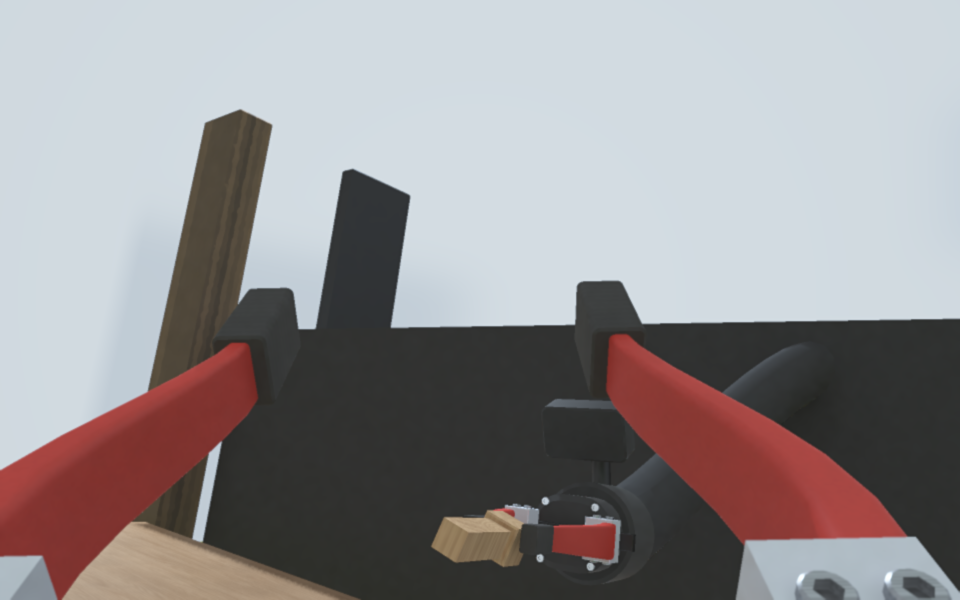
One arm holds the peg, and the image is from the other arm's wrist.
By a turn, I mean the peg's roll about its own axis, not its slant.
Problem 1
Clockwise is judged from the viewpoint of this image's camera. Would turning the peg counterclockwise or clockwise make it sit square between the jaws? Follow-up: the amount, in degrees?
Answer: Counterclockwise, 20°
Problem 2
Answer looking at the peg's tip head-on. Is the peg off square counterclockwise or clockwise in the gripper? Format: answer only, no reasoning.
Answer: Clockwise
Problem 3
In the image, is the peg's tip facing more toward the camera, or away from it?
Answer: Toward
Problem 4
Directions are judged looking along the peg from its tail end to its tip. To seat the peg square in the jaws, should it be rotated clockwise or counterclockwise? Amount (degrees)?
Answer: Clockwise, 20°
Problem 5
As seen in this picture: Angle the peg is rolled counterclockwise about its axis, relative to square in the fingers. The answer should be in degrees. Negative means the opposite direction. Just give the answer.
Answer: -20
